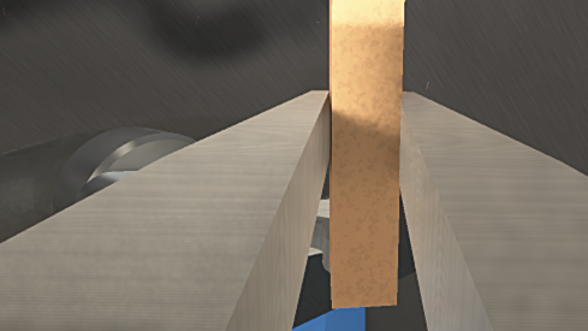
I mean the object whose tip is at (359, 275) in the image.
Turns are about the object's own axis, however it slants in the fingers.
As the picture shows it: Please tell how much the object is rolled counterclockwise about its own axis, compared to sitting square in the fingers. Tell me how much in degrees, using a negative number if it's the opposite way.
6

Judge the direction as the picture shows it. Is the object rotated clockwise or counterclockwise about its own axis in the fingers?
Counterclockwise
